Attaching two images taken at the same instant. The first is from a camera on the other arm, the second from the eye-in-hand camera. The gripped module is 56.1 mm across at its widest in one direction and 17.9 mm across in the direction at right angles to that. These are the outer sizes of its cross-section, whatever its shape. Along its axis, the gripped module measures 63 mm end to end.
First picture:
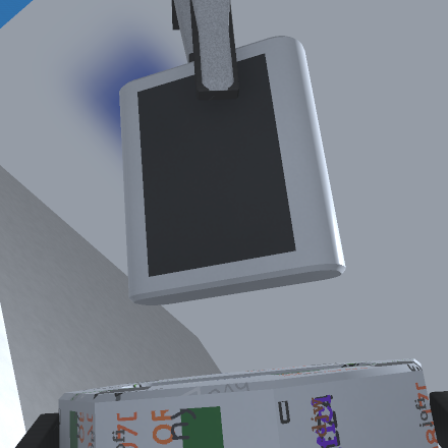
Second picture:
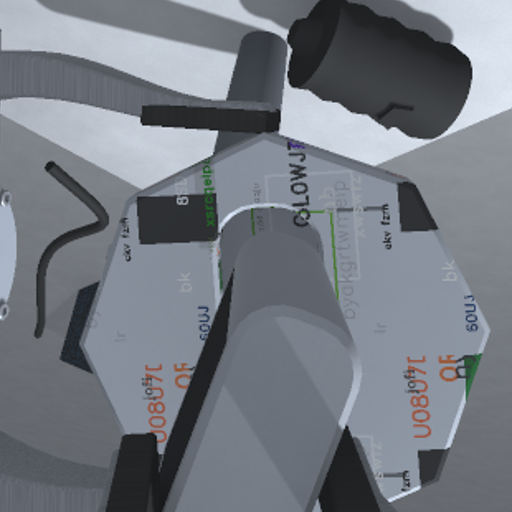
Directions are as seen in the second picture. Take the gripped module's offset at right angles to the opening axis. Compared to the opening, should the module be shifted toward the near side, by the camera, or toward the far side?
Toward the far side, 1 mm.
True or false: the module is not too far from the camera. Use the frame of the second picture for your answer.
True
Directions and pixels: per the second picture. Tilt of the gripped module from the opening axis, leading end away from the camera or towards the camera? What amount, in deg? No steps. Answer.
away, 1°
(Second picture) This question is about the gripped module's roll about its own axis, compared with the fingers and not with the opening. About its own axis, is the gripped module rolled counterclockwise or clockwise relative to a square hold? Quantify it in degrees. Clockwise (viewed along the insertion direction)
clockwise, 25°
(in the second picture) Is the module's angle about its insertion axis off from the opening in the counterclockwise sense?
No.
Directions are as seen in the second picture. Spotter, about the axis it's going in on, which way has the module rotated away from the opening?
Clockwise
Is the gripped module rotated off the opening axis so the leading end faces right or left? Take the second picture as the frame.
left
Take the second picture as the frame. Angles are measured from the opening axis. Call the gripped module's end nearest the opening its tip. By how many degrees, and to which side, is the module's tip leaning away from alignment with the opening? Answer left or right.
2 degrees, left
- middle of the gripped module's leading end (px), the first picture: (233, 289)
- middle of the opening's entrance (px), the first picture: (248, 374)
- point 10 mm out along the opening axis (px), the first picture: (244, 333)
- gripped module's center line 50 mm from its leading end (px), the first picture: (213, 112)
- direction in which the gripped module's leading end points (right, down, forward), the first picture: [0.10, 0.93, -0.35]
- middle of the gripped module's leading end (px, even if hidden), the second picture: (243, 365)
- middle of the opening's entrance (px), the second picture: (274, 345)
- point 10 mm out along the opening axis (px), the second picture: (273, 358)
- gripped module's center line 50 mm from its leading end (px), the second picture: (239, 472)
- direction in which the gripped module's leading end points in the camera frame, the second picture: [0.10, 0.02, 0.99]
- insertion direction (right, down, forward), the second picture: [0.13, 0.02, 0.99]
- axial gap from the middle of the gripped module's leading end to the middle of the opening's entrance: 21 mm
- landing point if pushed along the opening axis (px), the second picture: (247, 336)
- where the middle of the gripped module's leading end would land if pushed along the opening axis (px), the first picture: (243, 376)
